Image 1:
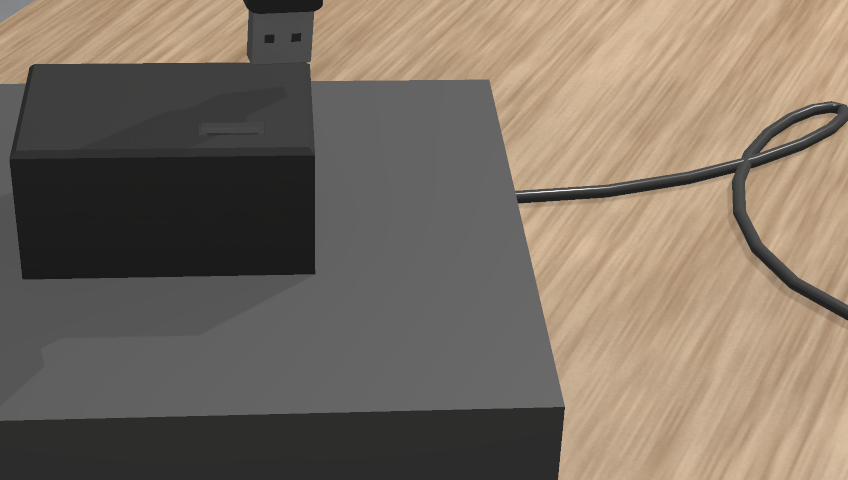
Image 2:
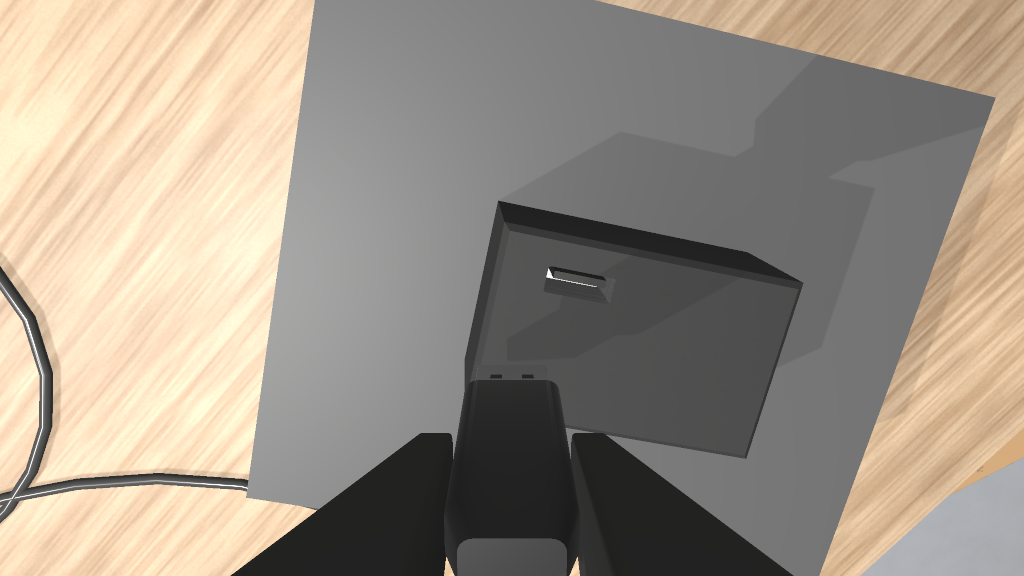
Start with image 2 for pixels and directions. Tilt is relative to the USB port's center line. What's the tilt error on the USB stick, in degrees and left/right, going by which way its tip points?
3° right
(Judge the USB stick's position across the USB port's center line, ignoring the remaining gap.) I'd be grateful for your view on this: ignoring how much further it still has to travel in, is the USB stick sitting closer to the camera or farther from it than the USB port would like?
farther
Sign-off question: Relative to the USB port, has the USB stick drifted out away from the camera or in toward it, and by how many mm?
Out away from the camera, 10.0 mm
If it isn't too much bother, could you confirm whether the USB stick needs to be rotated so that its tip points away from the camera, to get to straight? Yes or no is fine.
No
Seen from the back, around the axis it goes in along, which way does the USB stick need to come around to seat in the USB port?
Clockwise
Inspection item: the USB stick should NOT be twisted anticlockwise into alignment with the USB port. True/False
True
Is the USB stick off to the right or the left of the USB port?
It's off to the left.
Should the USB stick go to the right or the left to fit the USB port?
It should go to the right.
